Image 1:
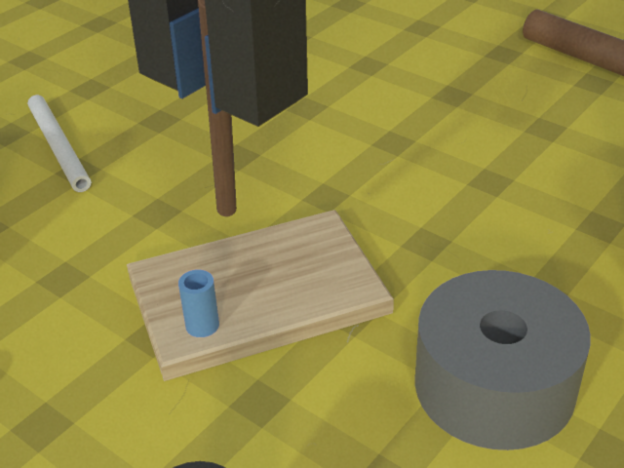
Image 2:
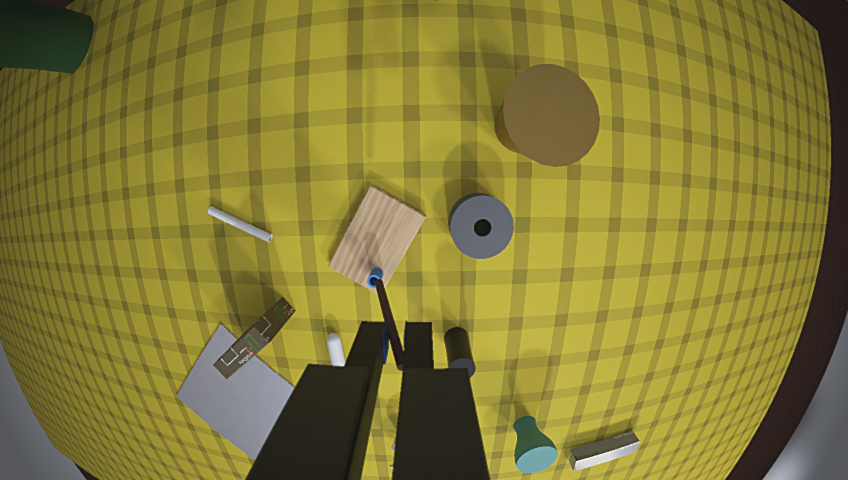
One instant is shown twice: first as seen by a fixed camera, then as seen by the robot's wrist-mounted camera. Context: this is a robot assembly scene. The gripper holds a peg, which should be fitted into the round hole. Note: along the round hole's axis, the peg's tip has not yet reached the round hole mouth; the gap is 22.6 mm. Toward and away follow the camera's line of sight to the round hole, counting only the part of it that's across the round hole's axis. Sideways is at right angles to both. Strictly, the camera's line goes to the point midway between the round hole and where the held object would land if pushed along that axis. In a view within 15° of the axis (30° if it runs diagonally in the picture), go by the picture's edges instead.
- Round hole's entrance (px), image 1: [195, 281]
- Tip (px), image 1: [226, 209]
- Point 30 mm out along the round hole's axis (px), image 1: [182, 190]
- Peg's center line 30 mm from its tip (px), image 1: [221, 134]
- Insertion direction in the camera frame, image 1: [0.03, 0.77, 0.64]
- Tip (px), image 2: [378, 282]
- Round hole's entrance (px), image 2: [373, 281]
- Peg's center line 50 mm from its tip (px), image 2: [393, 337]
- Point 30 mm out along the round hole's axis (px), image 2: [366, 299]
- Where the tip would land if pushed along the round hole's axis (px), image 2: [383, 270]
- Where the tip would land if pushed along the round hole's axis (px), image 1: [234, 275]
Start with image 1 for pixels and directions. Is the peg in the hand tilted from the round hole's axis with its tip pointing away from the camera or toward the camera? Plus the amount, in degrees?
Away, 19°
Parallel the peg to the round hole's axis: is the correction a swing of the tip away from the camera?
No
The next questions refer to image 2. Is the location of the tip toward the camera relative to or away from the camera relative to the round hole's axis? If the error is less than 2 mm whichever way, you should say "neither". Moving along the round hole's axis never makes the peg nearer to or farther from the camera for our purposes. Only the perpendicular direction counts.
Toward
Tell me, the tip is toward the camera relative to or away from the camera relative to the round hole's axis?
Toward
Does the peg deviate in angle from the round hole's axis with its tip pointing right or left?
Left
